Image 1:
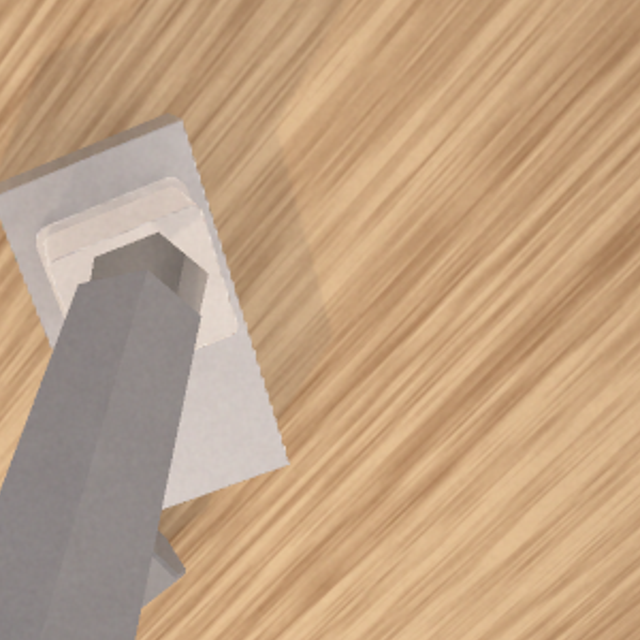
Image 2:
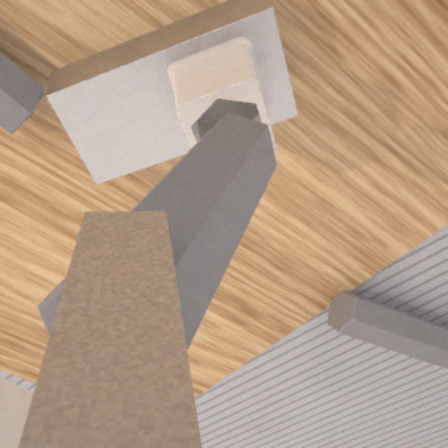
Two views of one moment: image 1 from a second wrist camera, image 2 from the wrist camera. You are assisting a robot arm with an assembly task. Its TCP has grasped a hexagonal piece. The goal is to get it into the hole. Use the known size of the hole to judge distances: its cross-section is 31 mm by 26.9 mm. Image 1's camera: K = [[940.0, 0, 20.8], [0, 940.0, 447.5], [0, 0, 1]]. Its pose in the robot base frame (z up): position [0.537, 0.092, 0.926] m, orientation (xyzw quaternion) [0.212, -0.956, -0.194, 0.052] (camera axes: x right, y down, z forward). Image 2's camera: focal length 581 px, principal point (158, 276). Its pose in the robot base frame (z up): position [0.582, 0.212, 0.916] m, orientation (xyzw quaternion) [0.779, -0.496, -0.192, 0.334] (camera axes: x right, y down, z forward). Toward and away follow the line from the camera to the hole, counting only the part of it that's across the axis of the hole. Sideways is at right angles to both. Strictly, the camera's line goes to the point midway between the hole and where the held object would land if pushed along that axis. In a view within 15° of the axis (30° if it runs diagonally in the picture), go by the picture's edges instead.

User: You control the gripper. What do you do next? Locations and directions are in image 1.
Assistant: Swing the hexagonal piece's rear end 24° to the right and 11° toward the viewer, pivoting on its tip. Move the hexagonal piece 5.0 mm to the right and 3.0 mm away from the viewer. Then guide it straight in.
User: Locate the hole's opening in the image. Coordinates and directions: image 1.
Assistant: (145, 298)
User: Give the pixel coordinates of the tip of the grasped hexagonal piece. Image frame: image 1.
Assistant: (132, 325)
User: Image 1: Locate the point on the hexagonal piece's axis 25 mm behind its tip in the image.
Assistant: (110, 401)
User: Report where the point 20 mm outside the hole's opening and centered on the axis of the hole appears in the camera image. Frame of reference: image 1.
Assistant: (158, 321)
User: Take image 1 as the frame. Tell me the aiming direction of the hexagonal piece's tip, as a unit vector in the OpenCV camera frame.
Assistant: [0.25, -0.67, 0.70]
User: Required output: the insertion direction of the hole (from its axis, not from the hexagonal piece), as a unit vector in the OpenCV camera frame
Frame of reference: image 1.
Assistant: [-0.02, -0.39, 0.92]
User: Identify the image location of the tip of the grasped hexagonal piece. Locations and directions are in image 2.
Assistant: (238, 151)
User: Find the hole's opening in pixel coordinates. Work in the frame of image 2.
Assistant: (228, 131)
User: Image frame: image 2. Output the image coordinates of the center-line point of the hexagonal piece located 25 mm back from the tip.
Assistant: (223, 172)
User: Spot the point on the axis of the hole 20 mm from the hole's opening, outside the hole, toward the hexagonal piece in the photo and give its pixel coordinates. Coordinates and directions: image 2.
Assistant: (234, 159)
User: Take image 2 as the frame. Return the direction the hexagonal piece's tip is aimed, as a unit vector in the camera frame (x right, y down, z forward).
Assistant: [0.31, -0.46, 0.83]
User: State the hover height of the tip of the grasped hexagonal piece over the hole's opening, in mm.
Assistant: 23.5
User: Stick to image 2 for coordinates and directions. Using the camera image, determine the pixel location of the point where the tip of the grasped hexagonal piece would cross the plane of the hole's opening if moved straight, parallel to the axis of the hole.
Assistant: (230, 118)
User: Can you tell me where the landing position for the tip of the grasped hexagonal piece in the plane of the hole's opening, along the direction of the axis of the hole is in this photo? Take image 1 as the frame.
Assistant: (120, 297)
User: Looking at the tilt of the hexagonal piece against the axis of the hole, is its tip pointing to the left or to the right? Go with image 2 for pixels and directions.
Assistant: Right
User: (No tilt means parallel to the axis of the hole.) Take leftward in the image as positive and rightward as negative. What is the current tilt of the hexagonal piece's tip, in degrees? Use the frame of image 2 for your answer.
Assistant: -15°
